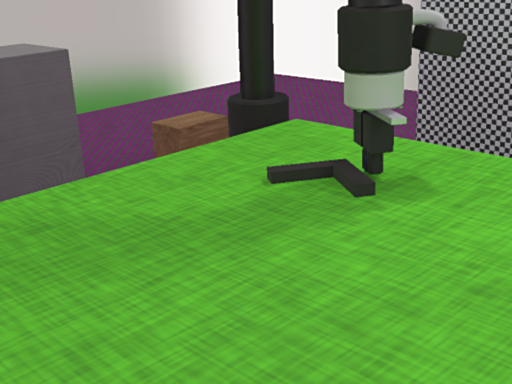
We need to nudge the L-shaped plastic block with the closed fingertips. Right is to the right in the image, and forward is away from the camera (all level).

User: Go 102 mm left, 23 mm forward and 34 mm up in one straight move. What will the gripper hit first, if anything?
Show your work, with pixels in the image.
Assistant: Path of the gripper's tip: [372, 171] to [268, 136]
Height above the table: 5 mm to 38 mm
After 13 mm, a finger hits the L-shaped plastic block at [353, 167].
Answer: The L-shaped plastic block
